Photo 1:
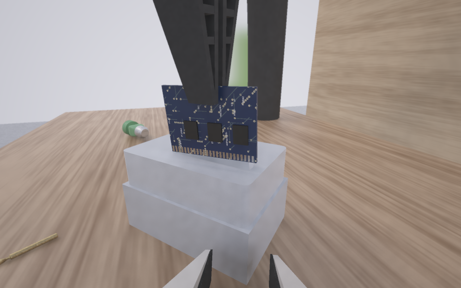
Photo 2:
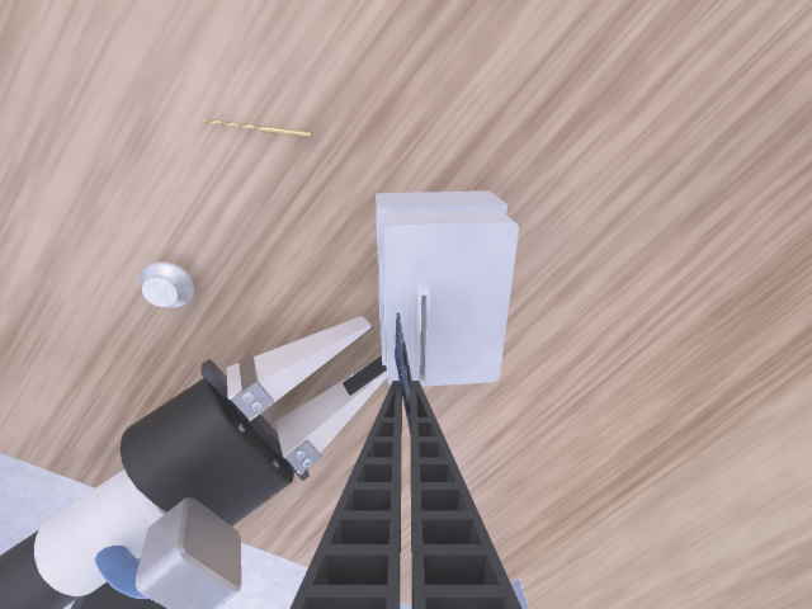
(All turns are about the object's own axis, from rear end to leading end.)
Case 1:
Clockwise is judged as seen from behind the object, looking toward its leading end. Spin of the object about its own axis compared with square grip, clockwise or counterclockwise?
counterclockwise
